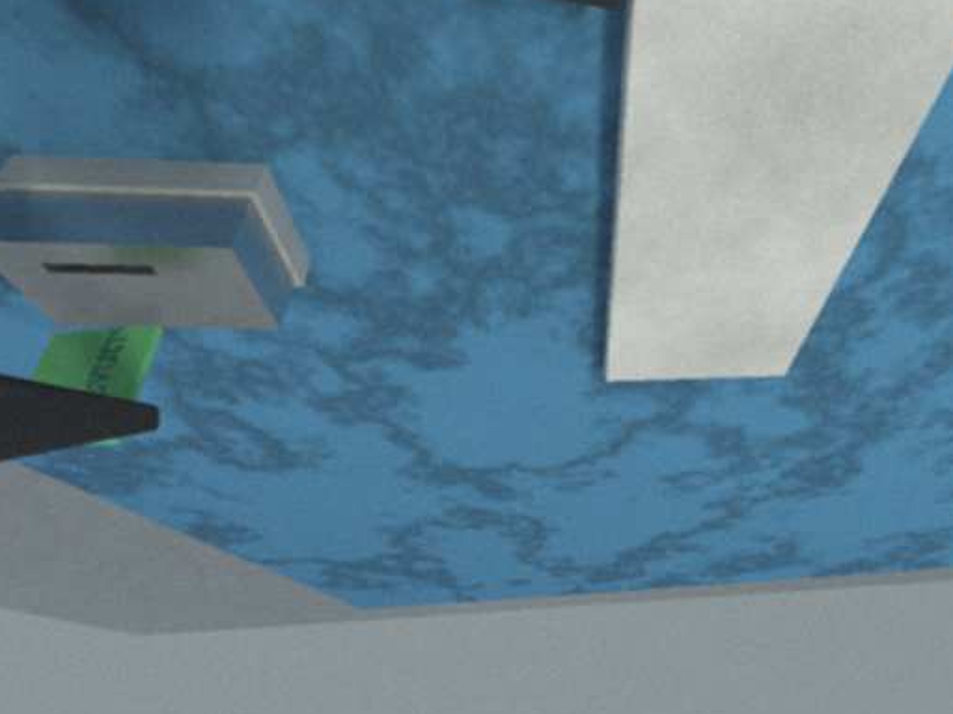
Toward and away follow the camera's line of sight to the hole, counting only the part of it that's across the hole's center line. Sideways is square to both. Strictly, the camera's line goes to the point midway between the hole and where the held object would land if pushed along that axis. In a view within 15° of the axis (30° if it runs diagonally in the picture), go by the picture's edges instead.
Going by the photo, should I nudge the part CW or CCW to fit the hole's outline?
Nudge it 3.7° CW.
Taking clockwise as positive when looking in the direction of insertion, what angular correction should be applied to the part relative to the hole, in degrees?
3.7°
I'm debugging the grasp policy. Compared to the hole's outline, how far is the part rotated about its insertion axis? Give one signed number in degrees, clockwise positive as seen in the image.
-3.7°
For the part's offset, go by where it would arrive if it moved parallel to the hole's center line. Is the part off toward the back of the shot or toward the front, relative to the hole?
Toward the back
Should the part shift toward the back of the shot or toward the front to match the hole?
Toward the front
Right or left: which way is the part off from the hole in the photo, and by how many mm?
Right, 7.0 mm
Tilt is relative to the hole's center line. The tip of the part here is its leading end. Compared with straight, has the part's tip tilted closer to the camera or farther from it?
Farther from the camera.
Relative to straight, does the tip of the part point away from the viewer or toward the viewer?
away
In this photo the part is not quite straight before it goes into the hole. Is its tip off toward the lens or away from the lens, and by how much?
Away from the lens, 4.3°
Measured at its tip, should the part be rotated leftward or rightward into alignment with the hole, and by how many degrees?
Rightward, 1.7°
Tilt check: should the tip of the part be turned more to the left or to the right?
right
